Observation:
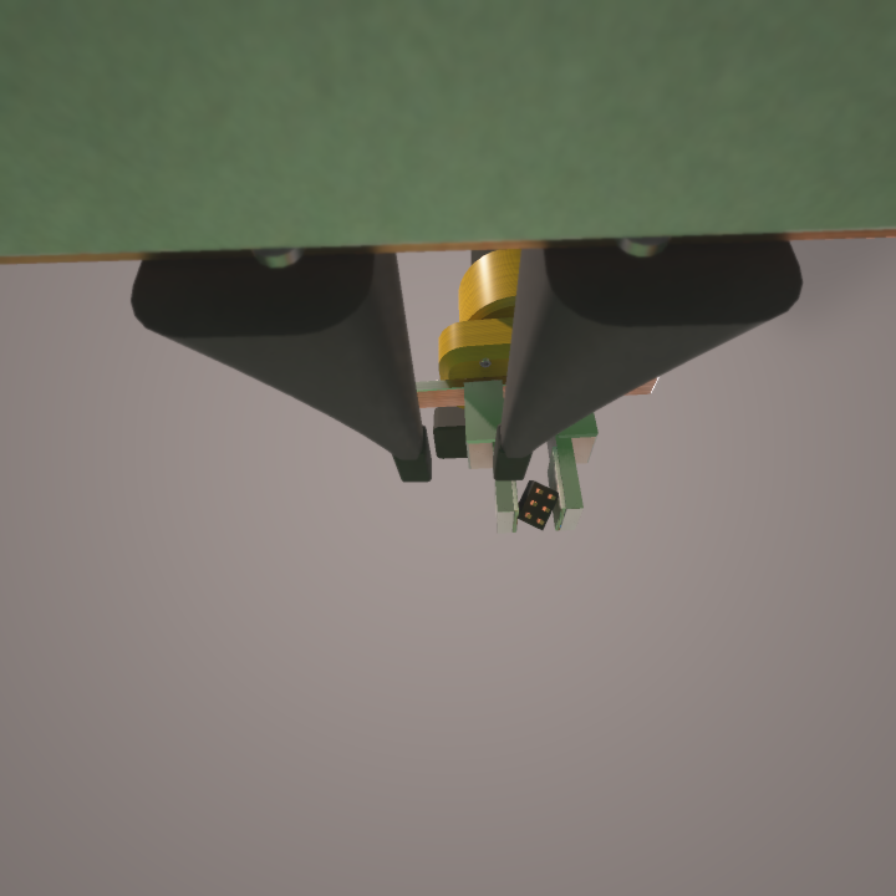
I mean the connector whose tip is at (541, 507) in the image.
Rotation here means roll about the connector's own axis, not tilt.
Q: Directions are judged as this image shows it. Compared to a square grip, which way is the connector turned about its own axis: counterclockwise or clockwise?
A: Clockwise
